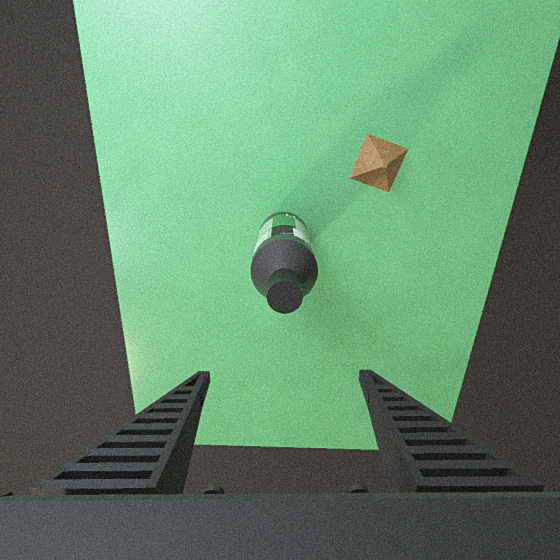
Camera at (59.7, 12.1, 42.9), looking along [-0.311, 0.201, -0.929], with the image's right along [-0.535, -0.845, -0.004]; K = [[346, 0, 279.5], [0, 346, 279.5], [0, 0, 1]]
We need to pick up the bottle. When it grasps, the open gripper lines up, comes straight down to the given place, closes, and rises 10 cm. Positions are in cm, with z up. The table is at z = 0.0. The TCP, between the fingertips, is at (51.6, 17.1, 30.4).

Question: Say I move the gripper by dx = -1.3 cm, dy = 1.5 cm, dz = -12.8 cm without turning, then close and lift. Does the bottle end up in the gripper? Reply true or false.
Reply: true

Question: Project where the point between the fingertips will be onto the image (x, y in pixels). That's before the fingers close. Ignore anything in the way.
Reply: (276, 294)

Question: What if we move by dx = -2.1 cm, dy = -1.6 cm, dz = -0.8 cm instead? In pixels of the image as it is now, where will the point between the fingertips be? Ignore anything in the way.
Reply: (336, 380)

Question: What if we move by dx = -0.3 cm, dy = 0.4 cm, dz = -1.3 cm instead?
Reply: (280, 366)

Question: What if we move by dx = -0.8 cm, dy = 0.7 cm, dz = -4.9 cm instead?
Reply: (280, 337)

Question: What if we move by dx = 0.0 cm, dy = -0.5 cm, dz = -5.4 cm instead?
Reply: (290, 313)

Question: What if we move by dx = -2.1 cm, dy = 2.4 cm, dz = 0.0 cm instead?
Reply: (265, 428)

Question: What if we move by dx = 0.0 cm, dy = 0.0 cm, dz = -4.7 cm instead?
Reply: (283, 323)

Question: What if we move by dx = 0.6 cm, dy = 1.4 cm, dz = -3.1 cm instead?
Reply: (255, 342)

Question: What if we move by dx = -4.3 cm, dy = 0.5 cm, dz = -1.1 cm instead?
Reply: (320, 425)
